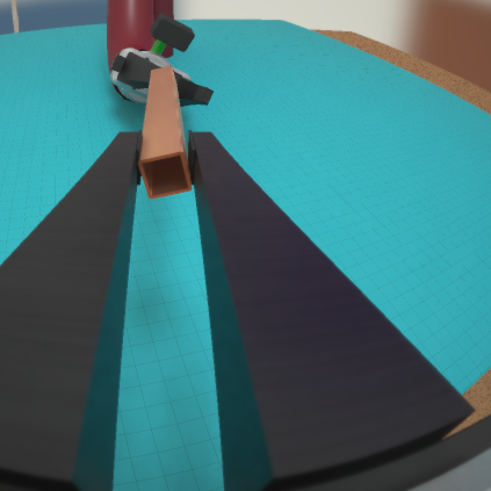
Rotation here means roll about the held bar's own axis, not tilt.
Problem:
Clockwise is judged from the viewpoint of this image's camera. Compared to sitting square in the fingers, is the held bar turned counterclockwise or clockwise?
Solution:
Counterclockwise

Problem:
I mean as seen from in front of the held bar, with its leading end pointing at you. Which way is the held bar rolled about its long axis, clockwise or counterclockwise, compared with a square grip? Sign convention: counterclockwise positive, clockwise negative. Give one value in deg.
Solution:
-14

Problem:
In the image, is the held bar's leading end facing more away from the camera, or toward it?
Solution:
Away

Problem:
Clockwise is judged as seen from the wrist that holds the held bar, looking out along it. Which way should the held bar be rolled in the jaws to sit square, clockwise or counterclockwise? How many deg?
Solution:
14° clockwise
